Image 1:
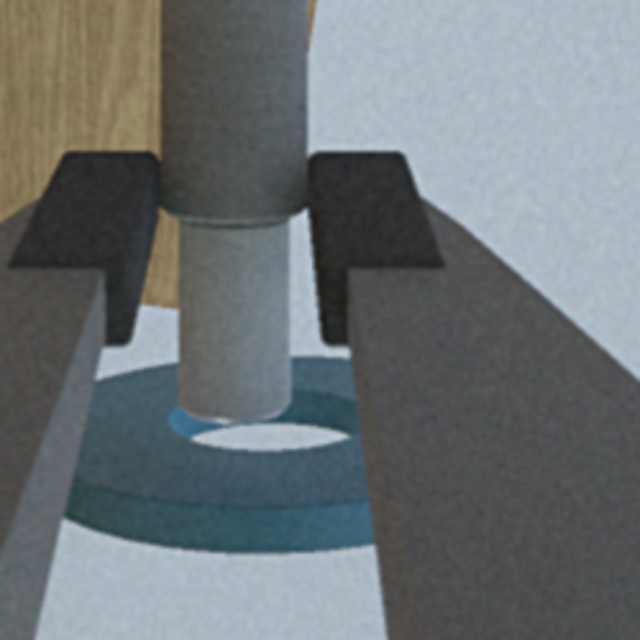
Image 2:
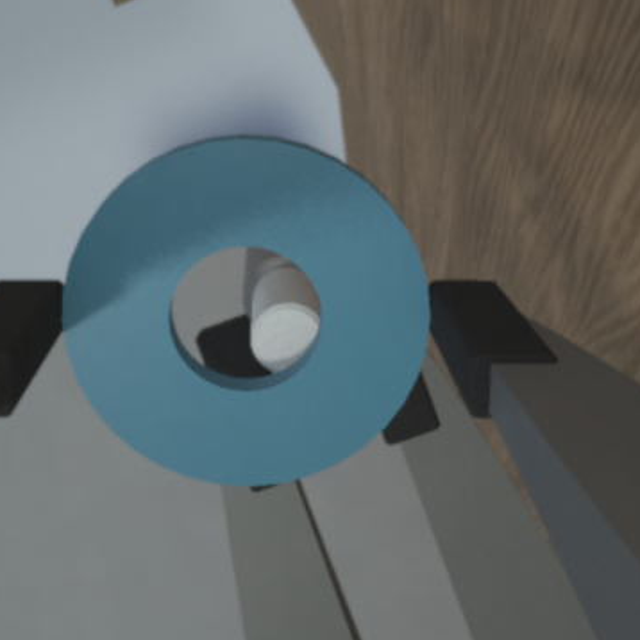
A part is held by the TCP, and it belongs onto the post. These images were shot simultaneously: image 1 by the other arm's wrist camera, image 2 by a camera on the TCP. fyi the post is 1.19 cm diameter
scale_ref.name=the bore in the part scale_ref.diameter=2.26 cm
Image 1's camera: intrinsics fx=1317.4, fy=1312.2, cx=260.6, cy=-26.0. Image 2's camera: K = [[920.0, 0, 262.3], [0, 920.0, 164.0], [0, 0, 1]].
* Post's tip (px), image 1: [234, 407]
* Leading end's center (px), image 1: [269, 416]
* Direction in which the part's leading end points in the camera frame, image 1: [-0.02, -1.00, 0.03]
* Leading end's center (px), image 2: [246, 309]
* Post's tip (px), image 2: [288, 341]
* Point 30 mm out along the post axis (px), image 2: [294, 429]
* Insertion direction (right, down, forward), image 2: [0.00, -0.18, 0.98]
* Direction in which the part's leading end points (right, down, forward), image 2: [0.01, -0.21, 0.98]
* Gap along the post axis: 4 mm
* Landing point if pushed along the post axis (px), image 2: [246, 301]
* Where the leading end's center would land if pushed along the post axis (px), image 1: [269, 382]
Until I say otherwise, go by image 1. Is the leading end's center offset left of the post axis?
No
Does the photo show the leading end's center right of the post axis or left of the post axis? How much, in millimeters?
Right, 4 mm
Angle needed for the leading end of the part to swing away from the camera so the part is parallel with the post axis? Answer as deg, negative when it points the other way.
-2
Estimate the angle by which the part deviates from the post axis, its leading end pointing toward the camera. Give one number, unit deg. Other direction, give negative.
-2
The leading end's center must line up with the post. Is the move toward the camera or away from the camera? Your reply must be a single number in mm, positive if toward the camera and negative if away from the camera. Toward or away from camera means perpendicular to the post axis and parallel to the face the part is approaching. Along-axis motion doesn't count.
8
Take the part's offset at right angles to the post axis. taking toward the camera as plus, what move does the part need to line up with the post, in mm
+8 mm
